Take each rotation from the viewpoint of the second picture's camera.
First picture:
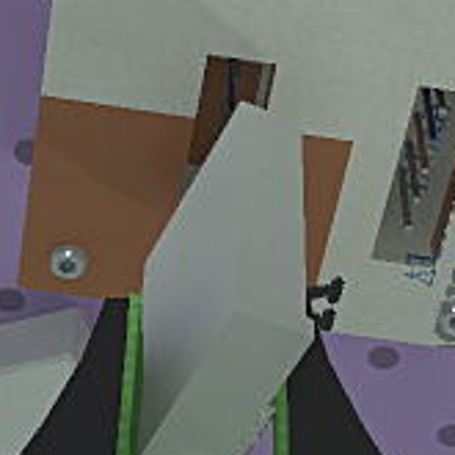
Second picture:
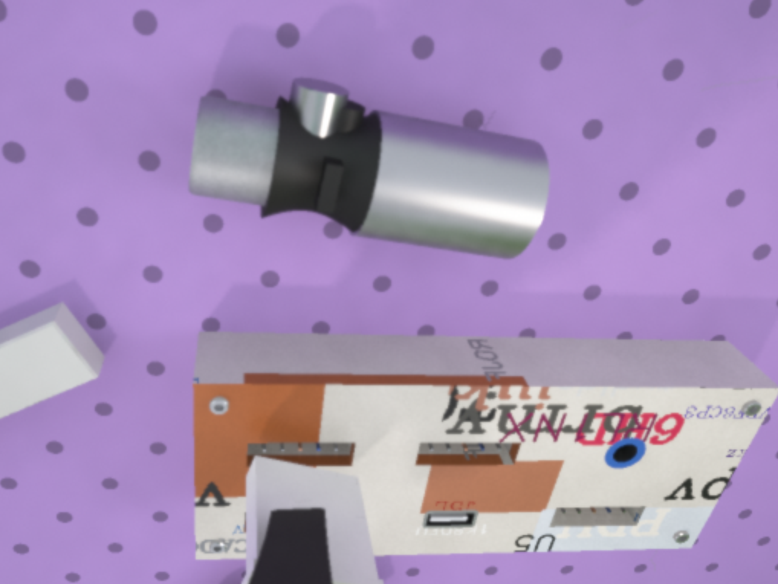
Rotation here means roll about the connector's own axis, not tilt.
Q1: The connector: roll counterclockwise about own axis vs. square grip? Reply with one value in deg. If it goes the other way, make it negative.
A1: -24.8
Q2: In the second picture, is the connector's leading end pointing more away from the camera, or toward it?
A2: Away
